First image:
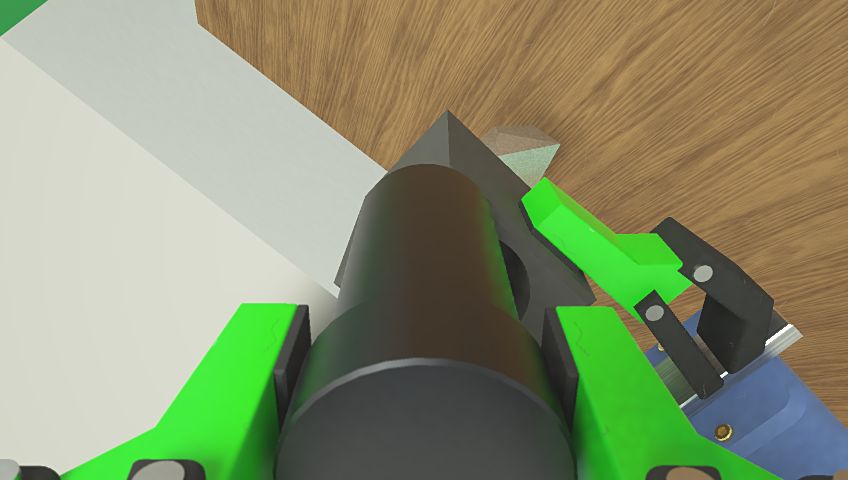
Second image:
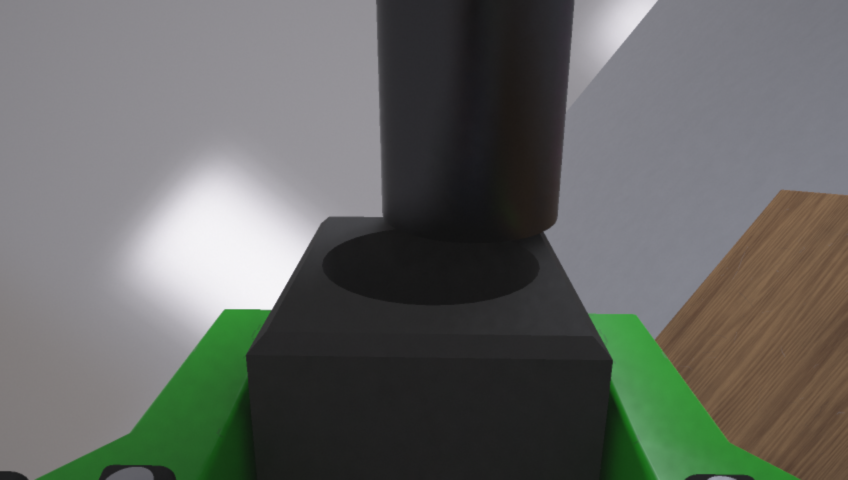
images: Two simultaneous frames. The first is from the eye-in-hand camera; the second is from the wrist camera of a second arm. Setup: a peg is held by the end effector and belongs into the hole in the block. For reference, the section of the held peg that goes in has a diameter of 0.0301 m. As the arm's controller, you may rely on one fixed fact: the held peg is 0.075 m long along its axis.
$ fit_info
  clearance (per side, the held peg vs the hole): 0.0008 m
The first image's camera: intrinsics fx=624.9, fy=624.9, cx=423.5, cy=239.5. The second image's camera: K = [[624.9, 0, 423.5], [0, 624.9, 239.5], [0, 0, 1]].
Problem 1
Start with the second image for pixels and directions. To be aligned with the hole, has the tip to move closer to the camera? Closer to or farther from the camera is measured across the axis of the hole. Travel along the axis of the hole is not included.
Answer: Yes

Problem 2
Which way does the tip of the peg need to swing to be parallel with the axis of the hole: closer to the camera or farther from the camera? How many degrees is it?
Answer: Closer, 2.4°

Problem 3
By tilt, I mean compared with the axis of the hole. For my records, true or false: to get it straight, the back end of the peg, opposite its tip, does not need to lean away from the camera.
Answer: False

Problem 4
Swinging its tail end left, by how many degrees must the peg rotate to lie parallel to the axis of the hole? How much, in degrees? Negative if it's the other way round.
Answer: -0.5
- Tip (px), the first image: [425, 228]
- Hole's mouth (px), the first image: [463, 292]
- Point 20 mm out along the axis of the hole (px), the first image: [466, 336]
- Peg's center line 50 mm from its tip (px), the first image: [425, 358]
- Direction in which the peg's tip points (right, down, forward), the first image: [0.00, -0.41, 0.91]
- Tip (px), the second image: [469, 211]
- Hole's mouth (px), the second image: [430, 260]
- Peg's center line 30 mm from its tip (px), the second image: [473, 29]
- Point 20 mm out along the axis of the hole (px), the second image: [432, 123]
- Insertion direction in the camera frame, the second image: [-0.01, 0.95, 0.32]
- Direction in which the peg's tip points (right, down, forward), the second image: [0.00, 0.93, 0.36]
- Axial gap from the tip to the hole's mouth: 2.2 mm
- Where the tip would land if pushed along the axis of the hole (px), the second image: [468, 223]
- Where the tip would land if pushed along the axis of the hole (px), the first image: [426, 224]

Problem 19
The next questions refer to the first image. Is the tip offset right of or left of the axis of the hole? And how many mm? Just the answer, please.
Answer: Left, 8.5 mm

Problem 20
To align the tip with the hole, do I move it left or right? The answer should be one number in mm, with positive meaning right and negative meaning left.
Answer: 8.5
